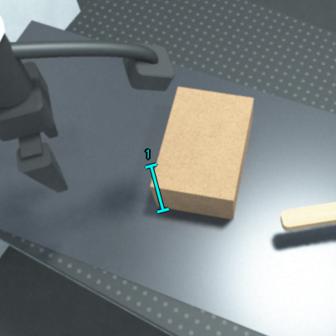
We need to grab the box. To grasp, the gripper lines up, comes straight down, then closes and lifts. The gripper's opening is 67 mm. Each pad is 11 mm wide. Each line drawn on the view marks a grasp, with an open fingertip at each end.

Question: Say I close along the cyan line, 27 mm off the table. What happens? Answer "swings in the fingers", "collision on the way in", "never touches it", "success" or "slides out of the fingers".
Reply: slides out of the fingers
